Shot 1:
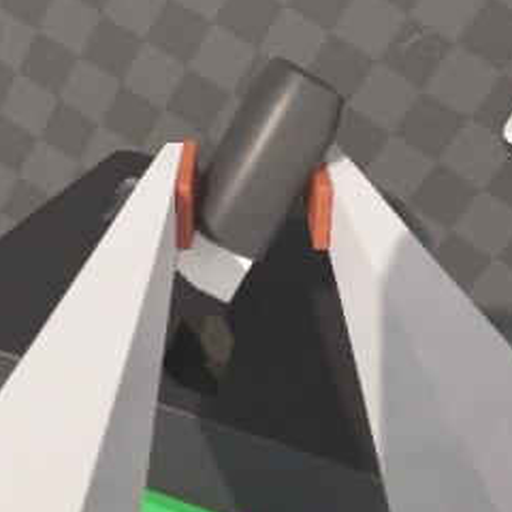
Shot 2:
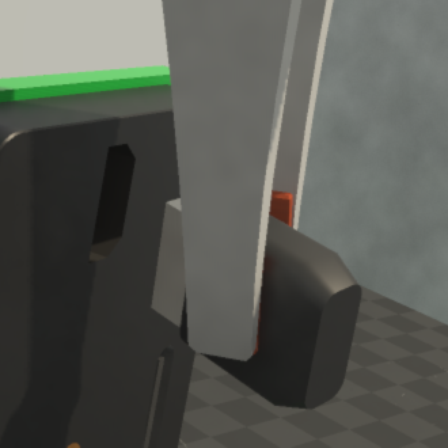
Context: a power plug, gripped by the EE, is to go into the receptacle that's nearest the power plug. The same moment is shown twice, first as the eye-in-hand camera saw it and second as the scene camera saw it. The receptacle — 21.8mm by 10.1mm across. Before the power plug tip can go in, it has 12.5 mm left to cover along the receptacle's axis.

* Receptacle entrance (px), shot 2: (113, 201)

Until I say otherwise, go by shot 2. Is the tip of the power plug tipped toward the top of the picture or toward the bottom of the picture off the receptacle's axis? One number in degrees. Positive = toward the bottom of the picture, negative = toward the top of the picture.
-11

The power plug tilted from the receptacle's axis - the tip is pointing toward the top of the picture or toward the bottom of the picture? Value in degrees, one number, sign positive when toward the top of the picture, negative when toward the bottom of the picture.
11
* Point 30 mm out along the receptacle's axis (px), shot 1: (241, 187)

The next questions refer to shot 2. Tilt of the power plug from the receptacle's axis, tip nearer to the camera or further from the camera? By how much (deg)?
12° further
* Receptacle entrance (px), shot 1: (199, 348)
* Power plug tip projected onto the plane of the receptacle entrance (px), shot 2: (119, 228)
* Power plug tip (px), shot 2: (177, 248)

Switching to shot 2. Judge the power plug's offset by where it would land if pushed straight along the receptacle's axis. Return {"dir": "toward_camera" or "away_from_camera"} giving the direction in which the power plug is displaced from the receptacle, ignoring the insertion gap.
{"dir": "away_from_camera"}

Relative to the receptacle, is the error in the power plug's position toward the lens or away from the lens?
Away from the lens

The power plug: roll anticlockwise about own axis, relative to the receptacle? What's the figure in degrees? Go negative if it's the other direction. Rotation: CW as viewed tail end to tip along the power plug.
11
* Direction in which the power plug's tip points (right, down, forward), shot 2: [-0.70, -0.33, 0.63]
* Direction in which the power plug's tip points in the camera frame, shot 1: [-0.48, 0.86, 0.18]
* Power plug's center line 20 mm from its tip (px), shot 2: (256, 298)
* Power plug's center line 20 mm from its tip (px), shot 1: (257, 165)
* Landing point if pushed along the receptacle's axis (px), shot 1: (186, 324)
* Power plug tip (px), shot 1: (202, 262)
